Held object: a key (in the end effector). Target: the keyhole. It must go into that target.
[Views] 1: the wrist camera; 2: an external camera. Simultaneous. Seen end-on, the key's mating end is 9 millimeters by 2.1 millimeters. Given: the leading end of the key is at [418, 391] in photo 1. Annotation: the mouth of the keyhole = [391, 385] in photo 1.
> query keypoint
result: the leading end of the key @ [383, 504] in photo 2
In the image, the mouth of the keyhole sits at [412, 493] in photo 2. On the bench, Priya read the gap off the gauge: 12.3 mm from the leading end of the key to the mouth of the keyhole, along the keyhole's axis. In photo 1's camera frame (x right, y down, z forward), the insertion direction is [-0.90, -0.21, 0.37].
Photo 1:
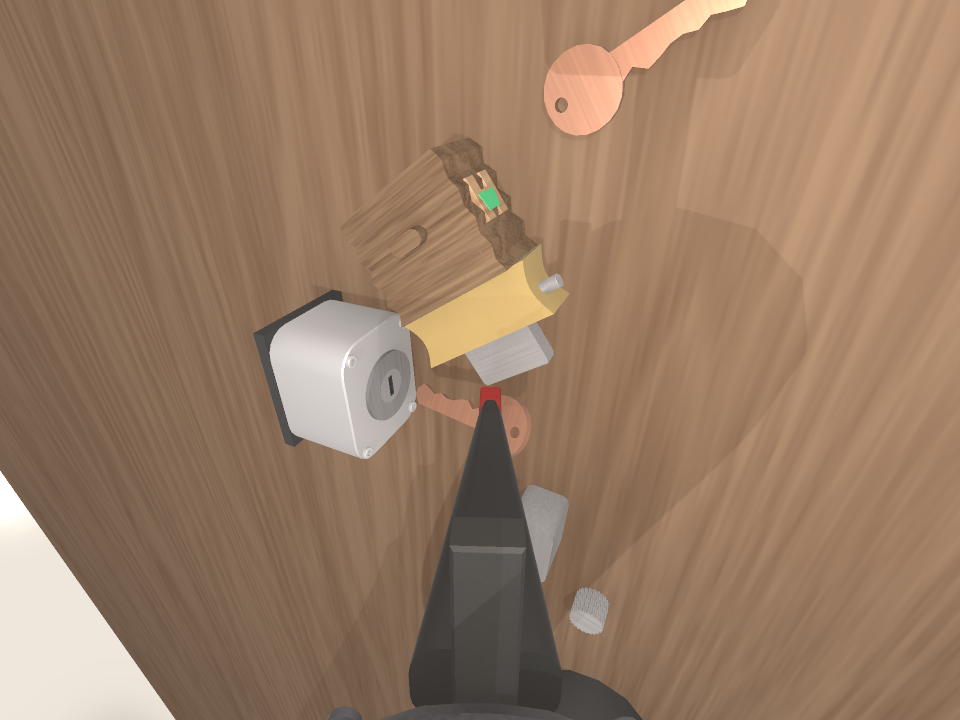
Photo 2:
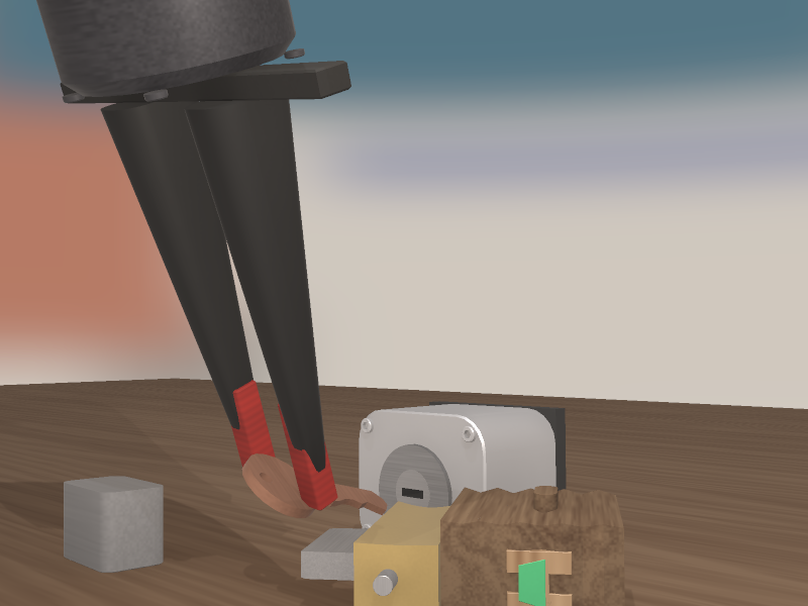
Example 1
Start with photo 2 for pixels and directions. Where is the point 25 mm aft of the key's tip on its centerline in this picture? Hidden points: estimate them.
[328, 494]
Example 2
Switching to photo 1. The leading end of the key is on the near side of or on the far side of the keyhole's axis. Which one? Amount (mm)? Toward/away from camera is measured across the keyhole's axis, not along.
2.1 mm to the far side
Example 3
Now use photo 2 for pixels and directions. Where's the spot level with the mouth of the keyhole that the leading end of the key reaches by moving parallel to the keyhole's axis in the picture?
[410, 499]
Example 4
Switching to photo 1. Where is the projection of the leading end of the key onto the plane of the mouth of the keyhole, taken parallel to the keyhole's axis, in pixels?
[394, 384]
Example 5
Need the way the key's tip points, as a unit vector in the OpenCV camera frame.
[-0.76, -0.25, 0.60]
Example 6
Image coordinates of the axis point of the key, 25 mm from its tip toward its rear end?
[462, 409]
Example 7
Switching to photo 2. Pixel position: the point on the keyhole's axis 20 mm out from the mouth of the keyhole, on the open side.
[366, 501]
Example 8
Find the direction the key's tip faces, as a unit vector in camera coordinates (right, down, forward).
[0.62, 0.27, 0.74]
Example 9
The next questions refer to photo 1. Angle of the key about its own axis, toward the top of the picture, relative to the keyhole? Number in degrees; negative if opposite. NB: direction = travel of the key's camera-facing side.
36
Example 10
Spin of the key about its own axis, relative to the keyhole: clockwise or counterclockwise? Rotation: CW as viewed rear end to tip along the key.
Clockwise
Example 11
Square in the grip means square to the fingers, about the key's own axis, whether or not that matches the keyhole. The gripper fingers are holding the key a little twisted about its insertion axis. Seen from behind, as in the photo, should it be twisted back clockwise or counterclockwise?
Counterclockwise
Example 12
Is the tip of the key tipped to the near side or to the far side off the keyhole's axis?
Far side
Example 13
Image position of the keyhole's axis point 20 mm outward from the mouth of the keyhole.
[431, 396]
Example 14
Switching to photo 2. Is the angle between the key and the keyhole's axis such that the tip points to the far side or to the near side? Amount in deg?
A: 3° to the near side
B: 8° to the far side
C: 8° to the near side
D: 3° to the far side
B
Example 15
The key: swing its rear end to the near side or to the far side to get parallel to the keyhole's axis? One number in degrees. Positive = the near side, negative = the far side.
-8
